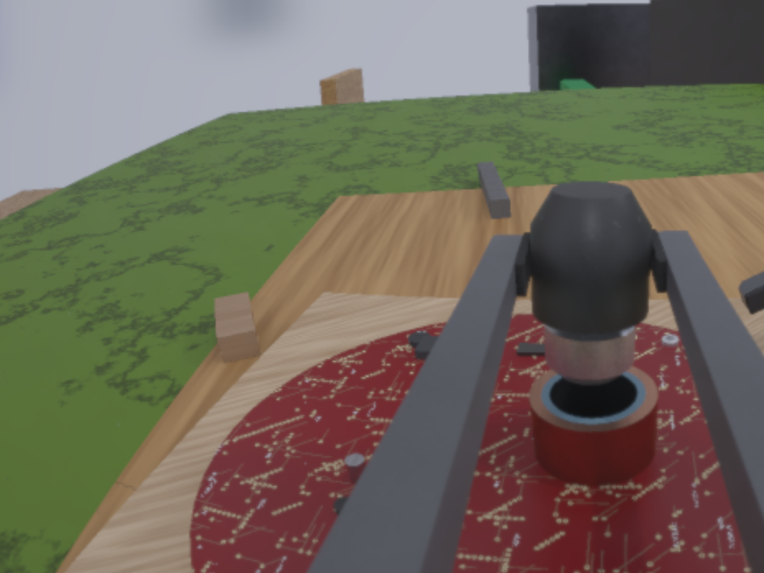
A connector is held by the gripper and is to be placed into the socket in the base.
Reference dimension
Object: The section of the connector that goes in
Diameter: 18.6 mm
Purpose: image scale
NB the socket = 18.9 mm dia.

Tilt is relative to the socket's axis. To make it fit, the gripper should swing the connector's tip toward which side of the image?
Right
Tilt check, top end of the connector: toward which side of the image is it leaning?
Right
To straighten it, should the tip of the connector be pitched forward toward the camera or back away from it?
The tip should be pitched back away from the camera.
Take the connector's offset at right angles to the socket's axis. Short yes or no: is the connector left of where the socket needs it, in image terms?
Yes
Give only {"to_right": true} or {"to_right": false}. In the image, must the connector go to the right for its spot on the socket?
{"to_right": true}
